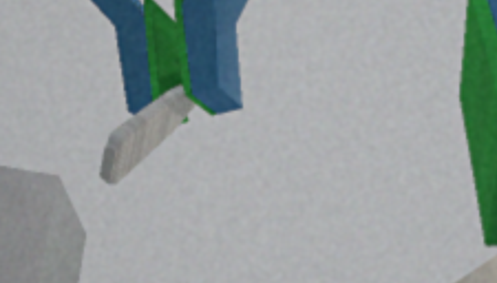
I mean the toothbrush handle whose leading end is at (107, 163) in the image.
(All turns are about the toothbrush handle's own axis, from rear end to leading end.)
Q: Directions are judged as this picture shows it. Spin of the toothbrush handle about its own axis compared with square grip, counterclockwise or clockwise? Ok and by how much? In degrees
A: clockwise, 32°
